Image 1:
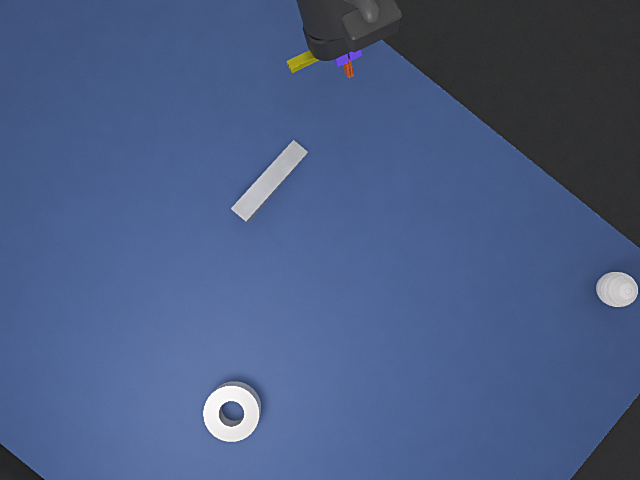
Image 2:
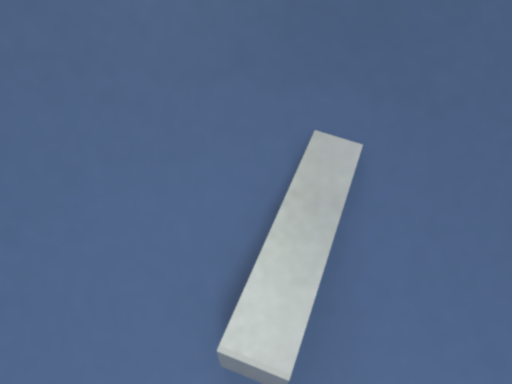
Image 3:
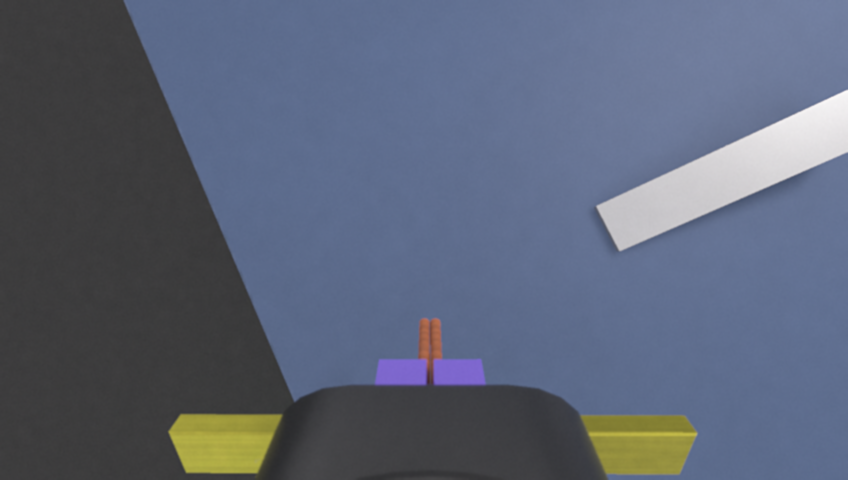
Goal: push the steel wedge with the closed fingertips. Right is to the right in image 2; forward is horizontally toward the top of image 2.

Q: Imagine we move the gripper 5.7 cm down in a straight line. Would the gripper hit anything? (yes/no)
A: yes
